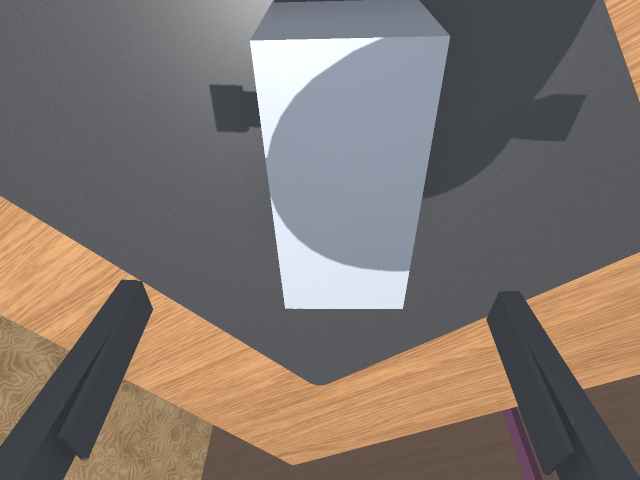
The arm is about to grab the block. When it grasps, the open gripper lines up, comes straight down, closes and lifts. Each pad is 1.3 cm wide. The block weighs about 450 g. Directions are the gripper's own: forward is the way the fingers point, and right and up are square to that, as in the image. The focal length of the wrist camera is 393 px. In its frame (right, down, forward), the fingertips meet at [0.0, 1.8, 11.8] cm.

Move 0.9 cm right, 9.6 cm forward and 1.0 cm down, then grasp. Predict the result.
It's held firmly, and lifts cleanly.

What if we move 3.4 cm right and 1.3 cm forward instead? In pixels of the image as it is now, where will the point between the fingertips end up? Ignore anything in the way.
[426, 272]

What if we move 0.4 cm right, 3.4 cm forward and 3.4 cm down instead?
[328, 291]
